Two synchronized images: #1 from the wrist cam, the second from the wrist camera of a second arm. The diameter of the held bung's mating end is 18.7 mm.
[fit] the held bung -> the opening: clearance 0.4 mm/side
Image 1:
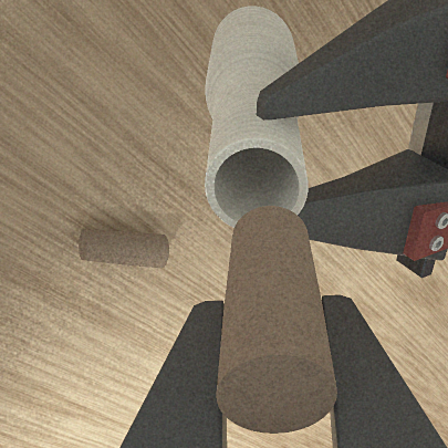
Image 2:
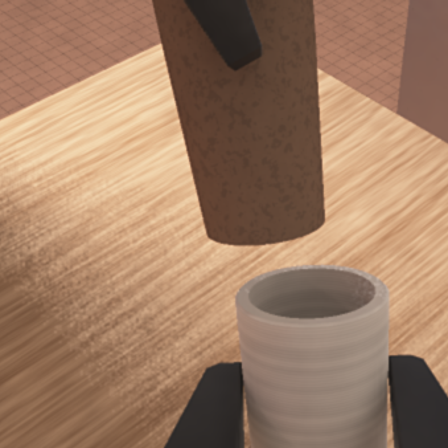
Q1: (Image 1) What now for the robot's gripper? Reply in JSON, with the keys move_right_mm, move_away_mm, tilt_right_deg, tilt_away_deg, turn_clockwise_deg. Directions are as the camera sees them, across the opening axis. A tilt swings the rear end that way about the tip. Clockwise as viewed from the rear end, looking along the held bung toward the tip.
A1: {"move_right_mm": -2.6, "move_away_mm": -6.3, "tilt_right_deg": 0, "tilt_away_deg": -4, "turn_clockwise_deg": 0}
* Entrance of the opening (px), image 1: (256, 189)
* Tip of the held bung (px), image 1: (270, 238)
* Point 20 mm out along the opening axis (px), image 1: (257, 234)
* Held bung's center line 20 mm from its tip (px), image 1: (272, 297)
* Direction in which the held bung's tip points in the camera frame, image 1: [-0.06, -0.69, 0.72]
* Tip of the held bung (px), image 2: (266, 225)
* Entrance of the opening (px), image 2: (312, 291)
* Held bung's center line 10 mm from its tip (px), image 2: (255, 151)
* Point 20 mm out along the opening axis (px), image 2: (305, 155)
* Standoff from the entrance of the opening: 11.5 mm
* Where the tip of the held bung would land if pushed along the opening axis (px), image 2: (272, 301)
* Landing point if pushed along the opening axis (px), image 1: (269, 213)
